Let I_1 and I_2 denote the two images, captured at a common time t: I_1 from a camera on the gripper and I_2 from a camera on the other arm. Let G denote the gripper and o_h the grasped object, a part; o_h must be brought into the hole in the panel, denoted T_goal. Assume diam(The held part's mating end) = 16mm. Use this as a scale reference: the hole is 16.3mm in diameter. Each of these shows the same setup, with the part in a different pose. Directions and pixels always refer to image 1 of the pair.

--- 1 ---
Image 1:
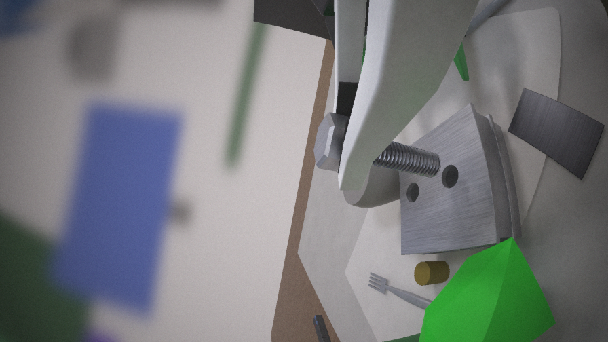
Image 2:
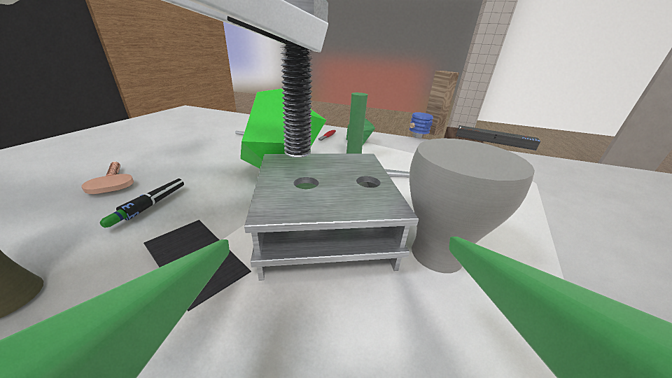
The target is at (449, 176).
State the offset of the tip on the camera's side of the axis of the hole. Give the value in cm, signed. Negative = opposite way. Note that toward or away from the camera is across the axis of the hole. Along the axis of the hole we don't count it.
0.33
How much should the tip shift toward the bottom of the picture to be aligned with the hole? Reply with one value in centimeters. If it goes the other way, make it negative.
0.40
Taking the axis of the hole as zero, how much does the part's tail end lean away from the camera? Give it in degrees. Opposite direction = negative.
1
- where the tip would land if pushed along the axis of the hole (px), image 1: (454, 171)

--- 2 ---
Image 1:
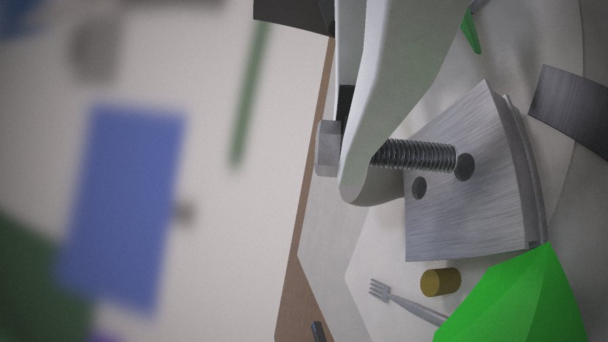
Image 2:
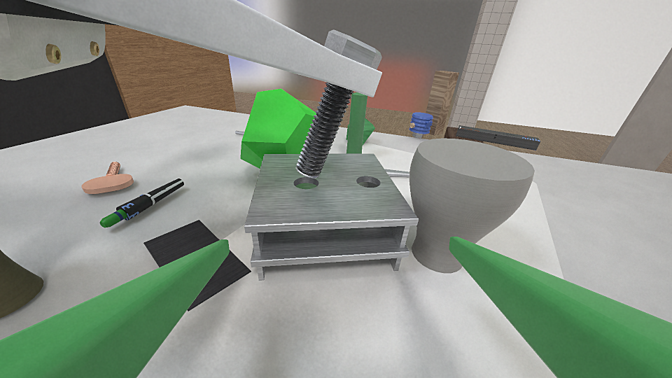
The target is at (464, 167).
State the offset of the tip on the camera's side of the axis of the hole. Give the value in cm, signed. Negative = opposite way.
-0.23
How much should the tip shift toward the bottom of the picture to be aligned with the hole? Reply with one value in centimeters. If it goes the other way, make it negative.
0.22
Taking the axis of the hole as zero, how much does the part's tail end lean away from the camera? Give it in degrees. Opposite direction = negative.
17
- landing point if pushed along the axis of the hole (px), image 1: (462, 162)

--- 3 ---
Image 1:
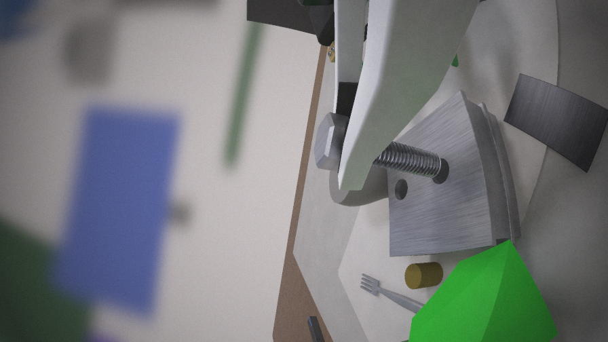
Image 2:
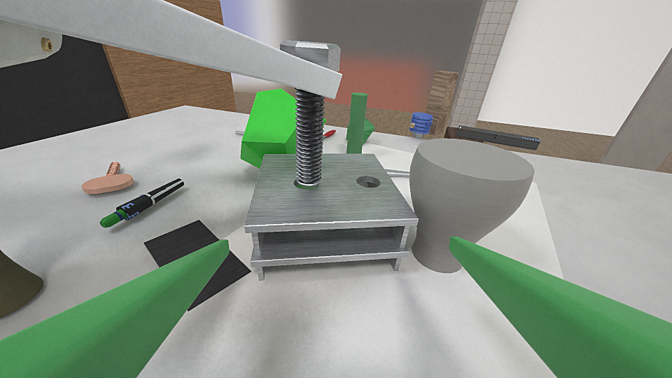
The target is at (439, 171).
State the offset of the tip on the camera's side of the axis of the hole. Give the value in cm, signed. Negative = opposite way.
-0.31
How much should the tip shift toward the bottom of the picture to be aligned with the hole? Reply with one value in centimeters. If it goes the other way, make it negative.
0.24
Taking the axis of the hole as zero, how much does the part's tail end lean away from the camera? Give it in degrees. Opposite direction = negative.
1
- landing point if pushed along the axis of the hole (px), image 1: (437, 166)

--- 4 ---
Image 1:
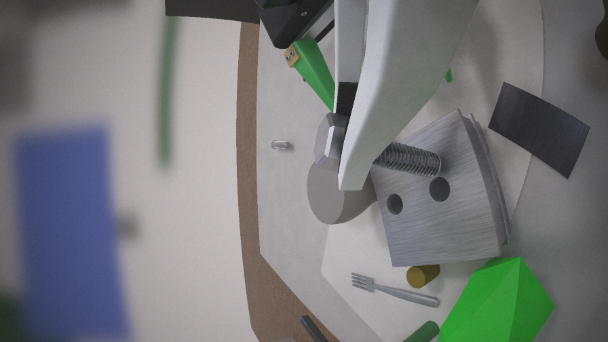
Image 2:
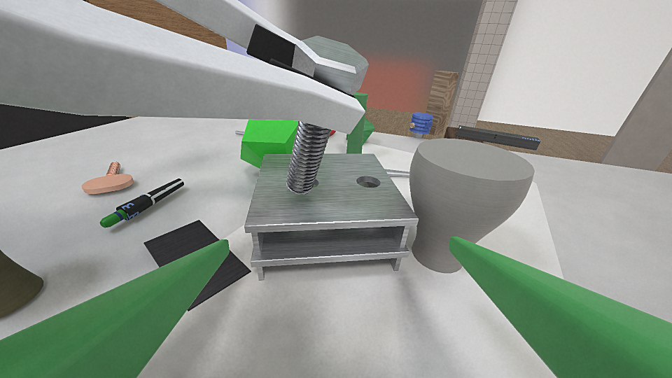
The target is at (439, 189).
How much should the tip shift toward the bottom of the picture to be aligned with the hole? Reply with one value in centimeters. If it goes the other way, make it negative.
1.55
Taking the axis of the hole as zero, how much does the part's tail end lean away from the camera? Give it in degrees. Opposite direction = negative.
15
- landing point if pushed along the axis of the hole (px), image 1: (438, 165)

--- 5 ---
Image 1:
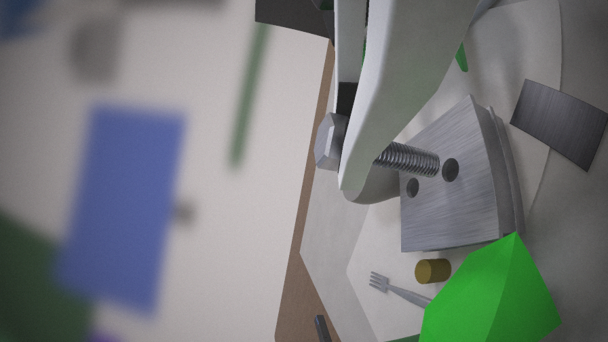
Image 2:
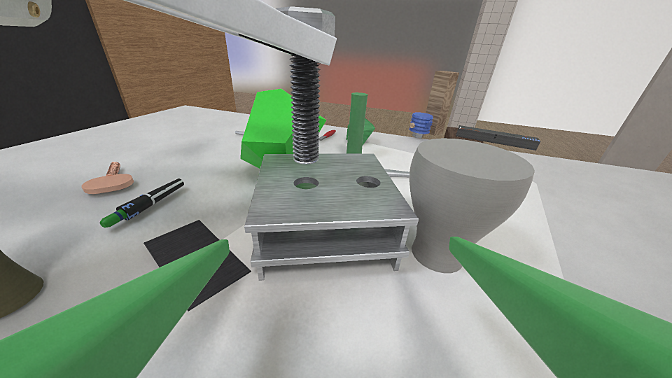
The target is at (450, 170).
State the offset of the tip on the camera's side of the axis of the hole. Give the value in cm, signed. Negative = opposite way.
0.00
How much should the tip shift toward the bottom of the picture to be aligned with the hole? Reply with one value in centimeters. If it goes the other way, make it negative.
0.00
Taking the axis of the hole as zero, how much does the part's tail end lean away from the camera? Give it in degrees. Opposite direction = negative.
0
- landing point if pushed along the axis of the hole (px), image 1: (450, 170)
